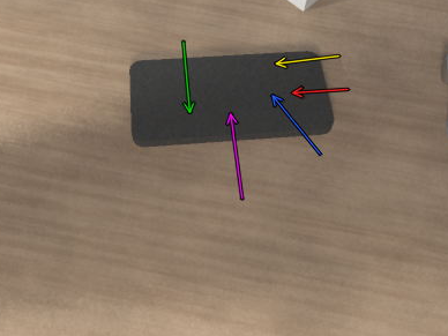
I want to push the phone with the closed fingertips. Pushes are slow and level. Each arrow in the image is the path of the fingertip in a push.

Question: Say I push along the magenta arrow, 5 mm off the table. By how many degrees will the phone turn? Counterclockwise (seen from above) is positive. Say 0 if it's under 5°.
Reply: 0
